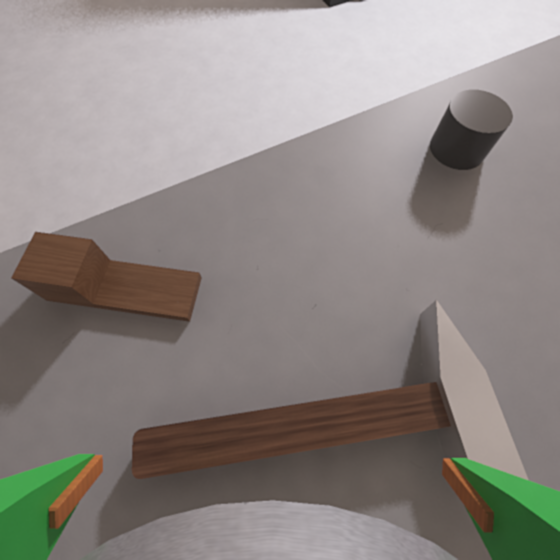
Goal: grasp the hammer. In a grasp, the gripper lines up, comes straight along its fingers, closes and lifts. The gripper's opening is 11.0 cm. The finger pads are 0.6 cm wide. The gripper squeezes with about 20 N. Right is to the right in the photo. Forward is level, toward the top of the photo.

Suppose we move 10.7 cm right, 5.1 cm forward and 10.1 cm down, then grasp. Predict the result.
It's held firmly, and lifts cleanly.

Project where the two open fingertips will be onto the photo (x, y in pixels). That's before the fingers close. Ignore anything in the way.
[354, 366] and [522, 368]
